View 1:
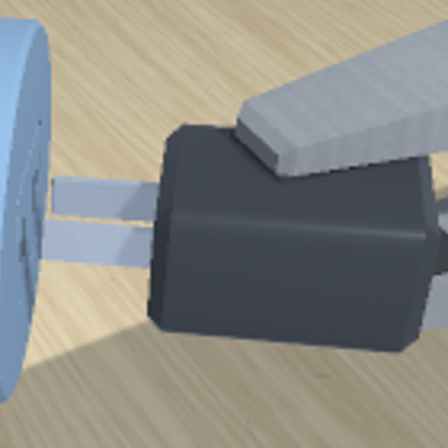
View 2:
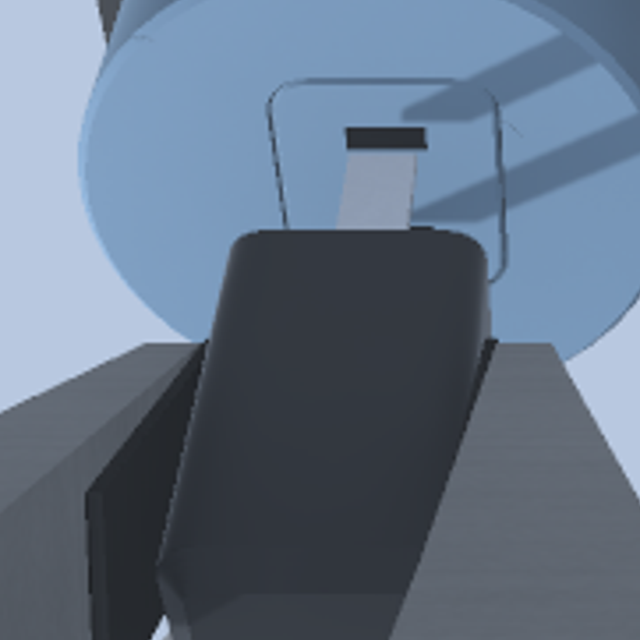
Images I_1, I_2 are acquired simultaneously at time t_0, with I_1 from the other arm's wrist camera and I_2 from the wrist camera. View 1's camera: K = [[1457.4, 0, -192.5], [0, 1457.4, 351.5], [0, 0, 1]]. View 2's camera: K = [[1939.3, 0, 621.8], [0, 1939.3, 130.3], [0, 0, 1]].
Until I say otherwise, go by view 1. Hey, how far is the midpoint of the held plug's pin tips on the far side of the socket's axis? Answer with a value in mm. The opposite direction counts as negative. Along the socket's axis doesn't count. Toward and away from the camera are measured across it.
0.0
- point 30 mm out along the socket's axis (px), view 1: (230, 230)
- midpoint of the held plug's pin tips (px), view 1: (46, 216)
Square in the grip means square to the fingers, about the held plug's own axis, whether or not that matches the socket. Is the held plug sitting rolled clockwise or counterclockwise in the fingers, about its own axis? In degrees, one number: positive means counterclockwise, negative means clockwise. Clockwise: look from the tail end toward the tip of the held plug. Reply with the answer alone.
0
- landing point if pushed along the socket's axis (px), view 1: (28, 215)
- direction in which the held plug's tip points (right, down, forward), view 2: [0.00, -0.64, 0.77]
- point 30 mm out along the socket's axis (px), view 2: (358, 421)
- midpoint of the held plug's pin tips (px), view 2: (388, 207)
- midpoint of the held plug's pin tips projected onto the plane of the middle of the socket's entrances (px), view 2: (391, 189)
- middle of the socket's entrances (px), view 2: (391, 189)
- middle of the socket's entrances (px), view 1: (28, 215)
